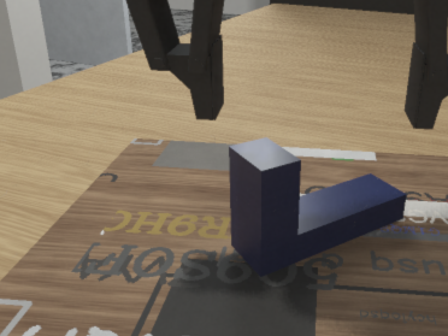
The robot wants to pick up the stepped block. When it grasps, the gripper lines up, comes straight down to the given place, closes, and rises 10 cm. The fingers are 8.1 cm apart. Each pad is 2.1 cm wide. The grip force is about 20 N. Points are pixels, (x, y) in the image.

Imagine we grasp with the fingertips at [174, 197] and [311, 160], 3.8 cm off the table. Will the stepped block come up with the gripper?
Yes.
